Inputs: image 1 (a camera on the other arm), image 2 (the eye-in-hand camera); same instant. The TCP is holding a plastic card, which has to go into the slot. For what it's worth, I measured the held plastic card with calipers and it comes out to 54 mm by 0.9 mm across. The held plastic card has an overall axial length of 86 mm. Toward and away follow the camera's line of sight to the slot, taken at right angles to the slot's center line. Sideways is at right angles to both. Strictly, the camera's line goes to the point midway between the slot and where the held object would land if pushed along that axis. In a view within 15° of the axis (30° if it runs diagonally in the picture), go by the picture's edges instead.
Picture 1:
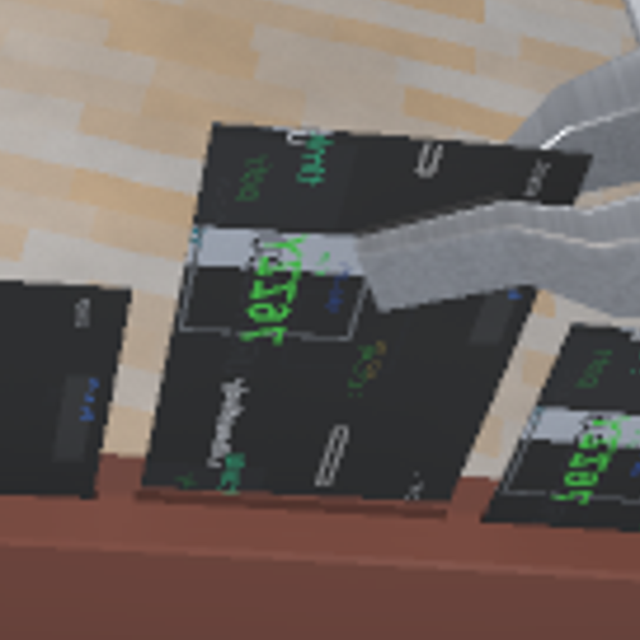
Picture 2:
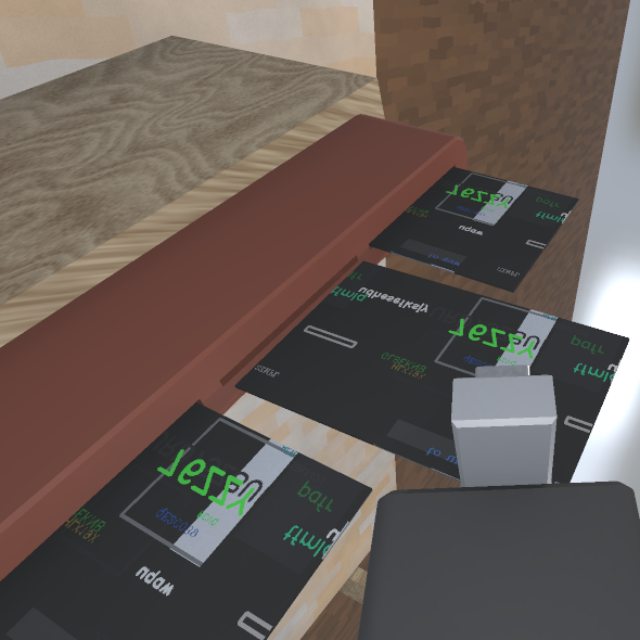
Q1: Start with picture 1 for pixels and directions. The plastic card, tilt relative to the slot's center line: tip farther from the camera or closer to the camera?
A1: farther
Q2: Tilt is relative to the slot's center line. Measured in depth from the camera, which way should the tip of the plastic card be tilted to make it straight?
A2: Toward the camera
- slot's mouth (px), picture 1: [292, 505]
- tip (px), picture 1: [296, 493]
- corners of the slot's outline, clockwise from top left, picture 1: [133, 490], [446, 508], [447, 520], [133, 501]
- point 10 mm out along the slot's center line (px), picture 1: [304, 470]
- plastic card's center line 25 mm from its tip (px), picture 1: [325, 405]
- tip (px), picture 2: [306, 317]
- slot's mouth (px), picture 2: [297, 313]
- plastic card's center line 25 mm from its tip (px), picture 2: [379, 342]
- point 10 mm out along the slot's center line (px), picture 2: [325, 324]
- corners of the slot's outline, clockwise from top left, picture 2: [219, 380], [356, 254], [358, 260], [223, 386]
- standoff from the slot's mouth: 0.0033 m
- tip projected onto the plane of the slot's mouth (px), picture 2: [297, 313]
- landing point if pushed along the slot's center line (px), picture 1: [293, 505]
